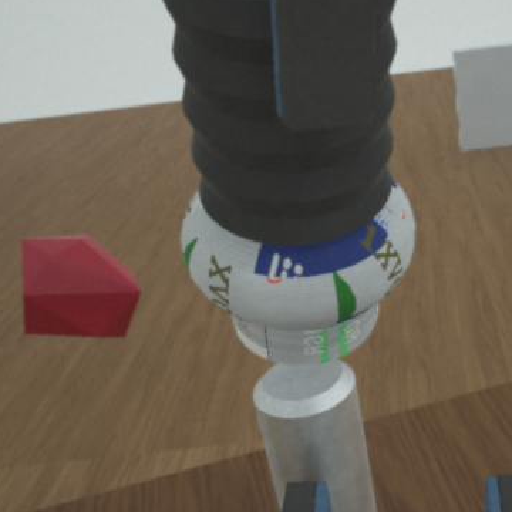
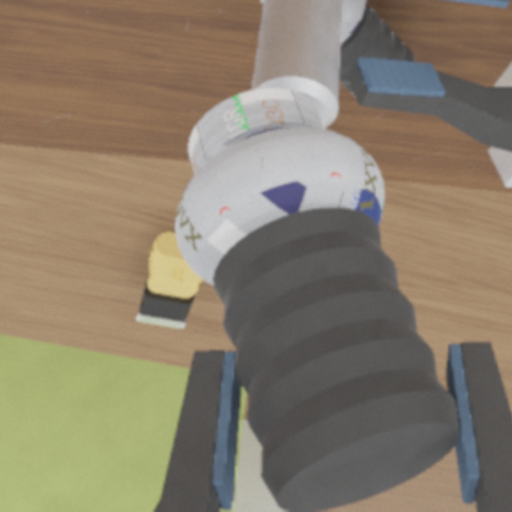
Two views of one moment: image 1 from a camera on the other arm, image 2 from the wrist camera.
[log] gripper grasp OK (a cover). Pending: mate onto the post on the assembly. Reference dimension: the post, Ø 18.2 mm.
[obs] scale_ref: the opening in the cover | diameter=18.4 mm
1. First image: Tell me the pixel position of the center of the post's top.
(302, 376)

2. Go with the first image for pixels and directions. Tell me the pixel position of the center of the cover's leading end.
(305, 308)

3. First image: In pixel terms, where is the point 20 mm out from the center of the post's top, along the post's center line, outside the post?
(281, 275)

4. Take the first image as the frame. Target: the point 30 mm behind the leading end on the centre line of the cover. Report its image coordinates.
(296, 176)

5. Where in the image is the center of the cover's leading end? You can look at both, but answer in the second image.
(255, 136)

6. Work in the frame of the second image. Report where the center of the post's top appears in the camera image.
(293, 114)

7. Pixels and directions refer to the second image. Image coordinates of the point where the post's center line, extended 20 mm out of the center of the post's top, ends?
(285, 195)

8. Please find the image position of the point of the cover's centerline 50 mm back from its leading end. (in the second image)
(338, 377)

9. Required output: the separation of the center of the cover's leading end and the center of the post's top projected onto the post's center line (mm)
9 mm

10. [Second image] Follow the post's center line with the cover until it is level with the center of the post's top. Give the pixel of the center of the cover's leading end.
(260, 100)

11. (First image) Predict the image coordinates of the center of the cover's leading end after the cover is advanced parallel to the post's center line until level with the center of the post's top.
(314, 352)

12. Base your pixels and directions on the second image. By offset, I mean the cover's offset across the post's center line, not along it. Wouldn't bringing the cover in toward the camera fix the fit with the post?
No

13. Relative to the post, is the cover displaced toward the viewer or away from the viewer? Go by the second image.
Toward the viewer

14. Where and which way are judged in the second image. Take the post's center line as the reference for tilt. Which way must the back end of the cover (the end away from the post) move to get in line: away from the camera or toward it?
Away from the camera

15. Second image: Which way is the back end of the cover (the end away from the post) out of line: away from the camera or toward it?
Toward it

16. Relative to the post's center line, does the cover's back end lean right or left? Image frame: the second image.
right

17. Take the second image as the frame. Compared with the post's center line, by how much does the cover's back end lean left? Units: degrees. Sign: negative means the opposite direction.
-20

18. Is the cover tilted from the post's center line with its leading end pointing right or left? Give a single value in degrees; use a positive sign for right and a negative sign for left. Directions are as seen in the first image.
-4

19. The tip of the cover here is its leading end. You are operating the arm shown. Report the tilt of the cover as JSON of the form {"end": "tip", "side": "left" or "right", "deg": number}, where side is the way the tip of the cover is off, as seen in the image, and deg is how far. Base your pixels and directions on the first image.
{"end": "tip", "side": "left", "deg": 4}
